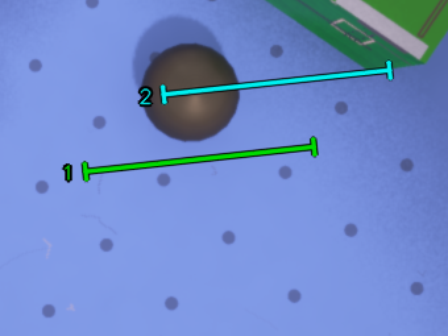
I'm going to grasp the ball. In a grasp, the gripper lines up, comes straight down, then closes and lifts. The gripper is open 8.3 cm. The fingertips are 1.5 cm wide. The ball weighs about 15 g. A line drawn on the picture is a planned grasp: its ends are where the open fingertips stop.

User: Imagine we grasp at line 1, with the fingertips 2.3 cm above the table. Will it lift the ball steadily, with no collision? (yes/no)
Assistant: no
